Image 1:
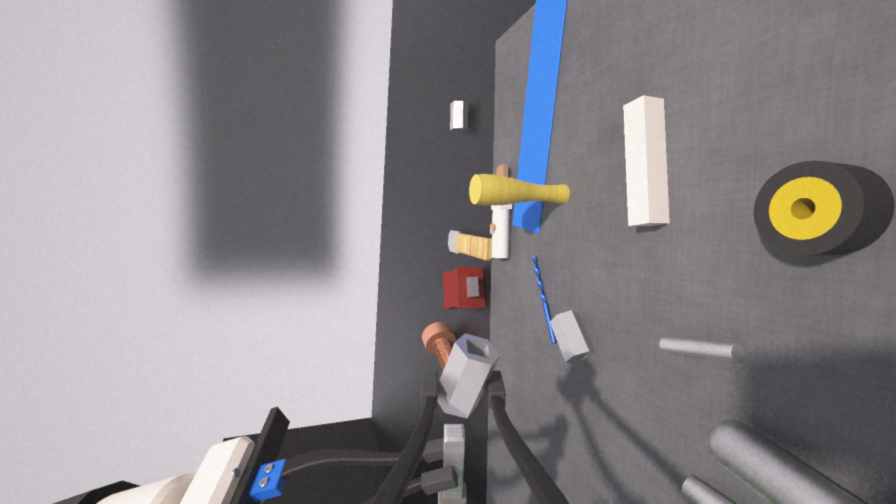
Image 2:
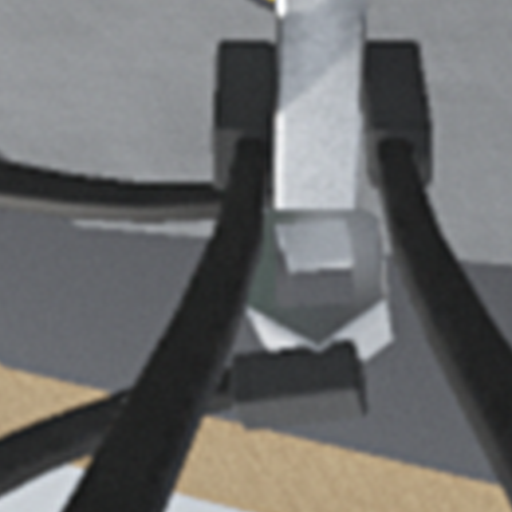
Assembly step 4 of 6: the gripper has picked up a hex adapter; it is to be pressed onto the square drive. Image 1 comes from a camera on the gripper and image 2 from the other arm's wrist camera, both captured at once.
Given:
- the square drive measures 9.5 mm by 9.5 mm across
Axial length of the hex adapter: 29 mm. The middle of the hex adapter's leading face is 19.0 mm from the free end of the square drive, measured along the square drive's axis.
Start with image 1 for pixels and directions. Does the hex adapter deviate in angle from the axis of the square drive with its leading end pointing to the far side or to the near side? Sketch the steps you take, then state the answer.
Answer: Leading end at [455, 401]
20 mm back along its center line: [470, 365]
If it were straight, that would be at [456, 367]
The difference has a component of 3.7 px to the far side
At about 1.69 px/mm, that's 3.7 / 1.69 = 2.2 mm
Its tail end leans asin(2.2 / 20) = 6° that way, so its leading end points to the near side
So: near side
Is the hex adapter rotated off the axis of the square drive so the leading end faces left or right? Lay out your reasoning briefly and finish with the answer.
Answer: Leading end at [455, 401]
20 mm back along its center line: [470, 365]
If it were straight, that would be at [456, 367]
The difference has a component of 14.3 px right
At about 2.37 px/mm, that's 14.3 / 2.37 = 6.0 mm
Its tail end leans asin(6.0 / 20) = 17° that way, so its leading end points left
So: left
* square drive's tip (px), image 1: [454, 430]
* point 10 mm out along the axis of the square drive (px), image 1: [454, 415]
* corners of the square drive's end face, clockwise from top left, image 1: [445, 423], [462, 423], [463, 437], [446, 438]
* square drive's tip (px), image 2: [315, 178]
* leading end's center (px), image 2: [313, 262]
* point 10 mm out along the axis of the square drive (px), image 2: [313, 223]
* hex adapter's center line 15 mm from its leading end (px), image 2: [320, 285]
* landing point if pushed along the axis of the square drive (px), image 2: [316, 180]
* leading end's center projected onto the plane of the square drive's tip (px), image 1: [454, 430]
